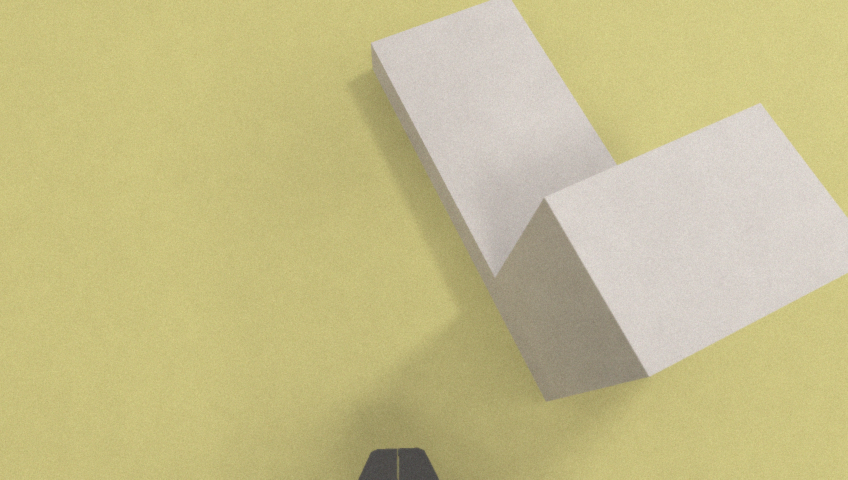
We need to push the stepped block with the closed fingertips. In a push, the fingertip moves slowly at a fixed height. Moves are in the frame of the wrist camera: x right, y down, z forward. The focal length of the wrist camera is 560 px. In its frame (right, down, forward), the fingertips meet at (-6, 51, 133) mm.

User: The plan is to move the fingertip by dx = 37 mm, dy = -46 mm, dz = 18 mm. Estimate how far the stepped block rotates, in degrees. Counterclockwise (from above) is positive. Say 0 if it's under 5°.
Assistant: 0

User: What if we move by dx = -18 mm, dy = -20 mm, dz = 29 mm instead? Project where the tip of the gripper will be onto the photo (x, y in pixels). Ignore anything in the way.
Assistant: (341, 346)

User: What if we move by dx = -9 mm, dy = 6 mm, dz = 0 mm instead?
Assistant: (359, 479)
